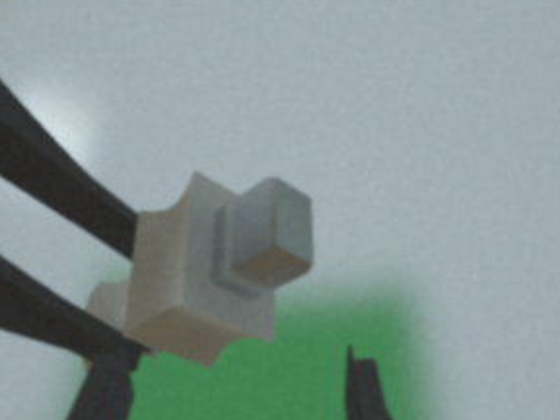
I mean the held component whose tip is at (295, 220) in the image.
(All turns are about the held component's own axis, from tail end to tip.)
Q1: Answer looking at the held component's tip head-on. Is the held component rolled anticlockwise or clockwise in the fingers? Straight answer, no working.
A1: Anticlockwise
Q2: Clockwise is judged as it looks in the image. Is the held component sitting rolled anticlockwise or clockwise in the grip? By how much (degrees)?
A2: 10 degrees anticlockwise
